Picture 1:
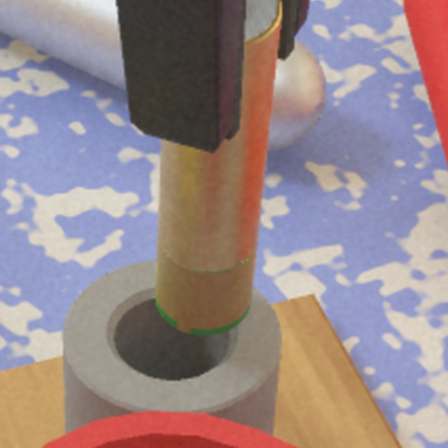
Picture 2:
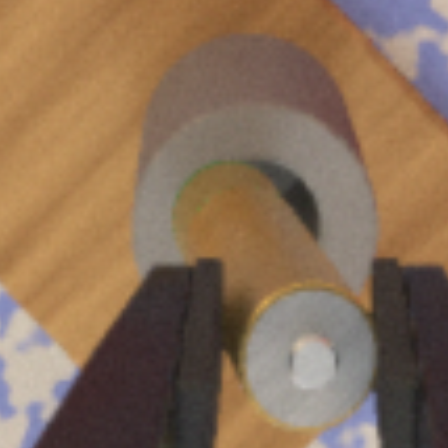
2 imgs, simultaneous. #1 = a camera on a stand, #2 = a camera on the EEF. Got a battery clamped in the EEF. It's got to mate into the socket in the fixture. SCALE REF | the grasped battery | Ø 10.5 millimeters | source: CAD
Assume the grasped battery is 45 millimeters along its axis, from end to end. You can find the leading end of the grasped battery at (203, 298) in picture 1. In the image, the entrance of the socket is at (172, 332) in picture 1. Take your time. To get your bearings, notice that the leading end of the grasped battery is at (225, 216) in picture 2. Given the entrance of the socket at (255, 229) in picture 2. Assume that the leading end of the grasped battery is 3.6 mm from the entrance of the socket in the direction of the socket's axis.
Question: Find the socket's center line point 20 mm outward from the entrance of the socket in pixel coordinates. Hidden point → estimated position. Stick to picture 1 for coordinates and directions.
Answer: (176, 195)
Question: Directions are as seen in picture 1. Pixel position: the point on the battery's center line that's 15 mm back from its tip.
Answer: (209, 209)
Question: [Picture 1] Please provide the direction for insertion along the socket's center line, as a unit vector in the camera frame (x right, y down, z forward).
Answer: [0.00, 0.65, 0.76]
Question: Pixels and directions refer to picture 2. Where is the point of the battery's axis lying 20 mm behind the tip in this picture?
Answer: (258, 271)
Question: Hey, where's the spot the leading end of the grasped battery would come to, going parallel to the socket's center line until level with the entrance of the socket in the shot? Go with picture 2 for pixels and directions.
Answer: (225, 205)
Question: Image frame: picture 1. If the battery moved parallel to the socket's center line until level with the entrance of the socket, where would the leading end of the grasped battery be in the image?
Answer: (202, 321)
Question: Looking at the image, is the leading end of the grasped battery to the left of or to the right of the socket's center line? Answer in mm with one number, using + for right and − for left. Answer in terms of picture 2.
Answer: -2.7
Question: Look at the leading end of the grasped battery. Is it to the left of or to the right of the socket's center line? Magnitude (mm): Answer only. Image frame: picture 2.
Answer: 2.7 mm left
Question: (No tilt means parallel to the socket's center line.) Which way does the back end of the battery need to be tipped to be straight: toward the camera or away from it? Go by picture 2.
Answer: The back end needs to be tipped away from the camera.
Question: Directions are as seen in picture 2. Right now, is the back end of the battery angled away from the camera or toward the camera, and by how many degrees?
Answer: Toward the camera, 3 degrees
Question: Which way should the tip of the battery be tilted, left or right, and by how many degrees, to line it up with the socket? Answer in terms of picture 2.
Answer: Right, 7 degrees
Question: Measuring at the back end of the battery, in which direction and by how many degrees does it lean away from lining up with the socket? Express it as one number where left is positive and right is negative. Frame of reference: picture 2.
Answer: -7°
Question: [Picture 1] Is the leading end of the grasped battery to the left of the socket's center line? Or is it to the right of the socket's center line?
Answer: right
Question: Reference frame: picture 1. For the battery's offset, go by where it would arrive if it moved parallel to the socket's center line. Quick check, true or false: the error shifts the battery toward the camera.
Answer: False
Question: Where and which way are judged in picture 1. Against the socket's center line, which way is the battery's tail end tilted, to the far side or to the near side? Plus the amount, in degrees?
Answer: 8° to the near side
